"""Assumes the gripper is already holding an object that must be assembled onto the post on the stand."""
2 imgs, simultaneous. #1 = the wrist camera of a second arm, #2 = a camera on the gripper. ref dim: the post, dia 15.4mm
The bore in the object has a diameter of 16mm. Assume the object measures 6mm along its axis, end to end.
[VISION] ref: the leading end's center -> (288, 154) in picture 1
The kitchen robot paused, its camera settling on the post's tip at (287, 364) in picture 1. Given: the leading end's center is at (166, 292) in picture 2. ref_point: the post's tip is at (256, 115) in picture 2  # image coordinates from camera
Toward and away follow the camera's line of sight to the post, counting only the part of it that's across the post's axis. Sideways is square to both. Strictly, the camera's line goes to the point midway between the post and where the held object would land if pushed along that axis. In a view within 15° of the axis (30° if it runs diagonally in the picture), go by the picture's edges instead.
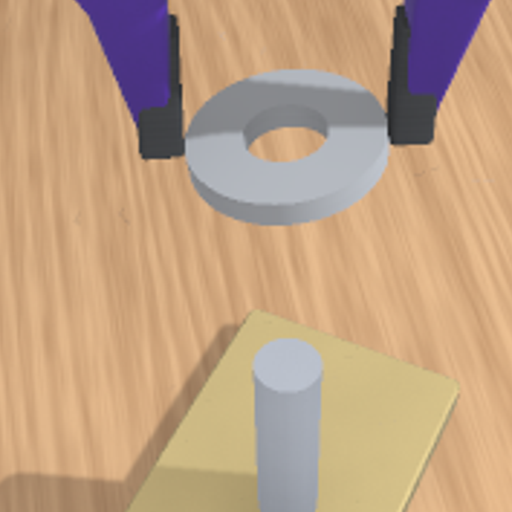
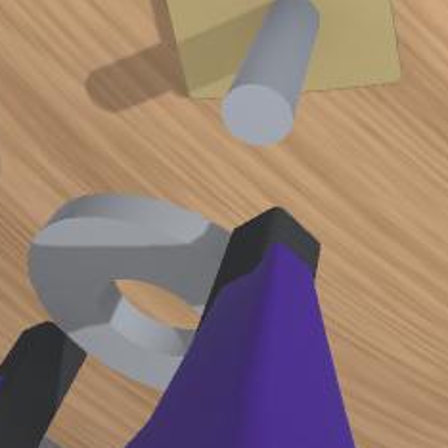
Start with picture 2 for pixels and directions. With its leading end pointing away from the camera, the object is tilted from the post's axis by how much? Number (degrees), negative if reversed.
-6
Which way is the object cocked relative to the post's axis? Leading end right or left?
right
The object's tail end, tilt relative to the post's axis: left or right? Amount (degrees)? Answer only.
left, 3 degrees
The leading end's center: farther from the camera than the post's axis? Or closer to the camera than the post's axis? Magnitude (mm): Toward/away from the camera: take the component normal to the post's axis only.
closer, 1.6 mm
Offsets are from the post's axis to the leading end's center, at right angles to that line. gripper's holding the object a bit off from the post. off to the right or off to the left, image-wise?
to the left
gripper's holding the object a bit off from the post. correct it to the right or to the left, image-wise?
to the right
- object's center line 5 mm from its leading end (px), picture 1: (285, 135)
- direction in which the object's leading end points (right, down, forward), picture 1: [0.00, 0.58, 0.81]
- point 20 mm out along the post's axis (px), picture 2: (237, 166)
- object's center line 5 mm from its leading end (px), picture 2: (154, 317)
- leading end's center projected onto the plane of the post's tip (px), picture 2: (246, 104)
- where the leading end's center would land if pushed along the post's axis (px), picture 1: (286, 353)
